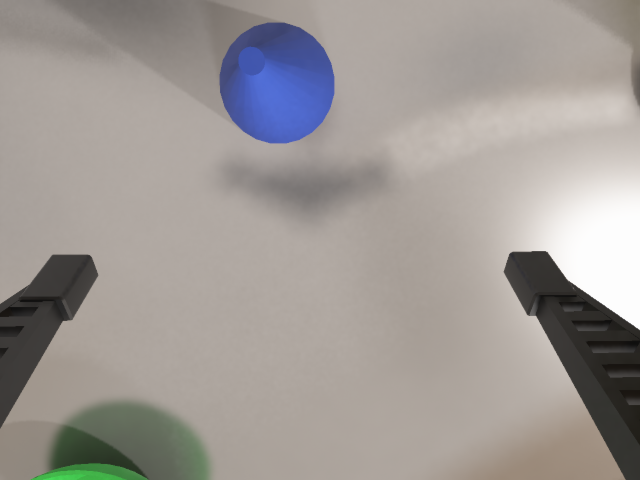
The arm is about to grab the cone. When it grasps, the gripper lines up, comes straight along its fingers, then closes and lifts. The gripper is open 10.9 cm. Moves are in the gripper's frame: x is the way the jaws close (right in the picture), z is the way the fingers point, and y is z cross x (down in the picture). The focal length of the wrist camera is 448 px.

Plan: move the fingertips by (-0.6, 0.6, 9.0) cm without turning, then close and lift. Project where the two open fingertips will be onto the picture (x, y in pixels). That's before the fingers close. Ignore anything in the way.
(166, 145) and (415, 144)

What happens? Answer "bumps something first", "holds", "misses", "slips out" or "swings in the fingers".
misses

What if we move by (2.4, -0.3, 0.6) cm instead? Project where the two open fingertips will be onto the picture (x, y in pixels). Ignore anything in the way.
(190, 241) and (588, 238)

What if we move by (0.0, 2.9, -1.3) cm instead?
(107, 374) and (496, 369)

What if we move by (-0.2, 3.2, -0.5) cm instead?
(114, 361) and (479, 357)

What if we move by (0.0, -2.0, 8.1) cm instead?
(162, 93) and (444, 93)

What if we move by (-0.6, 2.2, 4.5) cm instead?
(142, 236) and (432, 234)

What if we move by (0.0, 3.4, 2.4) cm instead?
(149, 297) and (458, 294)

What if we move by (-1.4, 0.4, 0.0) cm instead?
(46, 277) and (451, 274)
